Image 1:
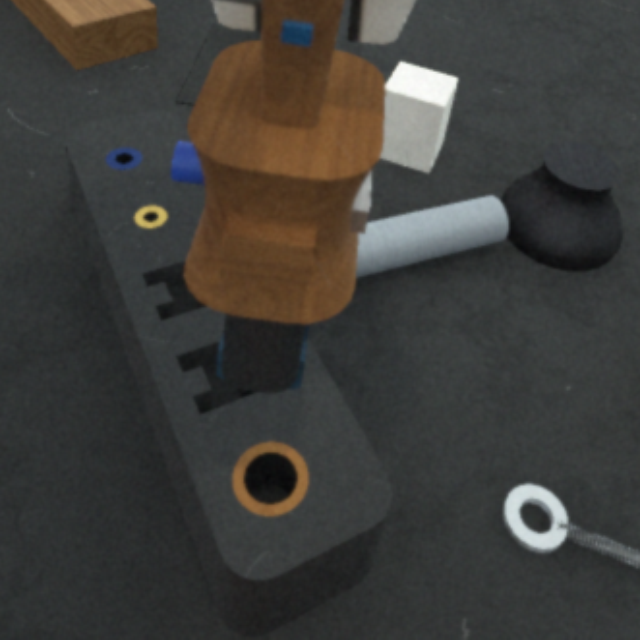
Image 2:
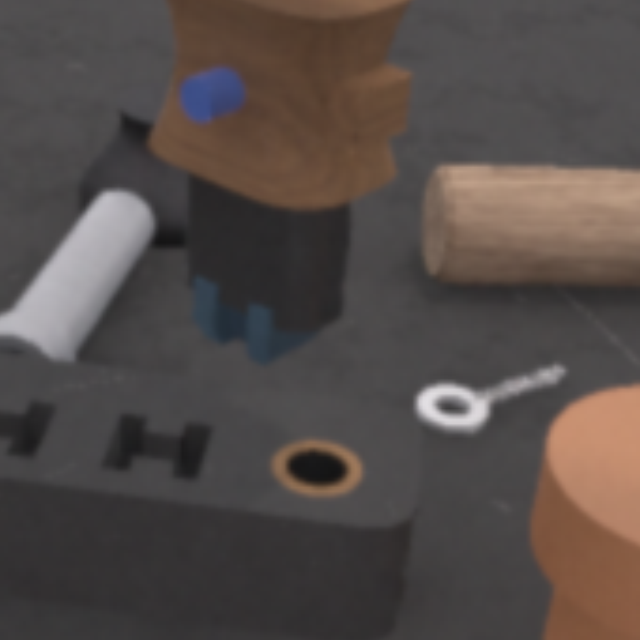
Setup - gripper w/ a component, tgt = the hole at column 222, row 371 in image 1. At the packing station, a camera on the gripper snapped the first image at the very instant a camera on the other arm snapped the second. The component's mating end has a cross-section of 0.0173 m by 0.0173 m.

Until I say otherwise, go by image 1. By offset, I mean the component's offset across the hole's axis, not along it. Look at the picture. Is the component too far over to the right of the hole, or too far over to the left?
right

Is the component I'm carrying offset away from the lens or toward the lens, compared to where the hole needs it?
It's offset toward the lens.

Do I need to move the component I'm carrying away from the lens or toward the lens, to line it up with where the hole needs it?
I need to move it away from the lens.

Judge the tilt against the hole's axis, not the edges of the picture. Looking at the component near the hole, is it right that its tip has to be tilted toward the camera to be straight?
No

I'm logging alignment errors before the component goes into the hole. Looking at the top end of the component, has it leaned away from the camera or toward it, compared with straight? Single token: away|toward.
away

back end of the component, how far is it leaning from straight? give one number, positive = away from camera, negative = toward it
+2°

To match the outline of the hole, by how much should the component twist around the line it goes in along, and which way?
Anticlockwise, 33°.
